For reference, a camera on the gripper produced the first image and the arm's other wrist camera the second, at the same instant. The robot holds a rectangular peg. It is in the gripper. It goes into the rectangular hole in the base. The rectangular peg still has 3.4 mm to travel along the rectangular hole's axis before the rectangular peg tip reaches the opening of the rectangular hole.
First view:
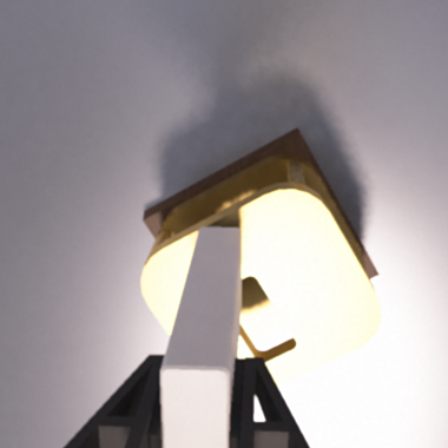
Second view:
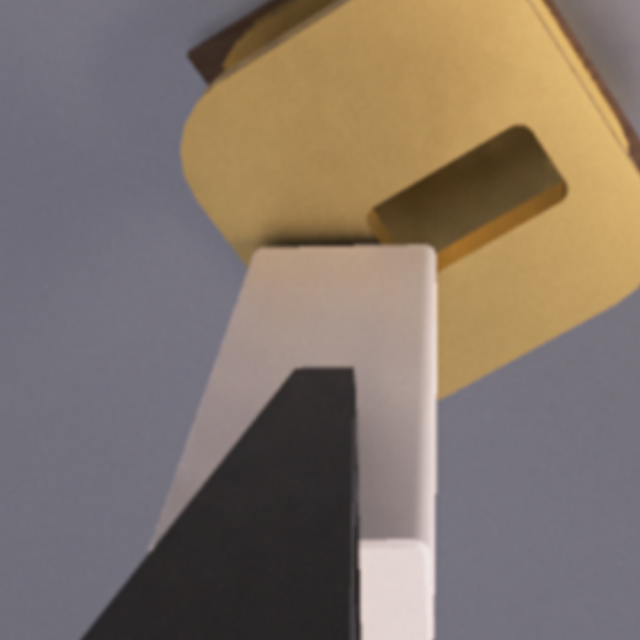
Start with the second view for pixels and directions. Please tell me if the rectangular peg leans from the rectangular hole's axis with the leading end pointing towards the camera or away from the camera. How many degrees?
0 degrees

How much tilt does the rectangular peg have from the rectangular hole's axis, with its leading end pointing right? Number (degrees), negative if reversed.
0

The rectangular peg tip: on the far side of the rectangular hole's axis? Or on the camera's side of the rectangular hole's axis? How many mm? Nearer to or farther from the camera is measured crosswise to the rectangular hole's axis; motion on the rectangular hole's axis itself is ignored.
Far side, 13.3 mm

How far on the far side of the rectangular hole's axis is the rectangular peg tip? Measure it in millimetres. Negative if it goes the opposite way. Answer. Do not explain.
13.3

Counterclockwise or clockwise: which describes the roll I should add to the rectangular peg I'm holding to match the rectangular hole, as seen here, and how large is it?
Counterclockwise, 31°.

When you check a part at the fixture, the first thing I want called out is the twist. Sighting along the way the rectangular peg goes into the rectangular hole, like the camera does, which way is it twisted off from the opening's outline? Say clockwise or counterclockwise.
clockwise
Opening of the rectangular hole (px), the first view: [256, 320]
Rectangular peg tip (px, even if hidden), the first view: [220, 269]
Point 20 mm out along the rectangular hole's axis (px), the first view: [255, 359]
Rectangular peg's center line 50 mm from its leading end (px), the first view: [203, 376]
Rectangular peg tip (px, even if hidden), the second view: [345, 283]
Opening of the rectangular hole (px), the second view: [466, 204]
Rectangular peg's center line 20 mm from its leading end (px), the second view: [333, 351]
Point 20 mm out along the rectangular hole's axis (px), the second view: [469, 263]
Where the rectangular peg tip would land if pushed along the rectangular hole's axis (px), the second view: [347, 272]
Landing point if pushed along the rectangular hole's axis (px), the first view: [221, 264]

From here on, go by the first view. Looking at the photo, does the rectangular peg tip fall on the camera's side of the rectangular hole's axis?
Yes
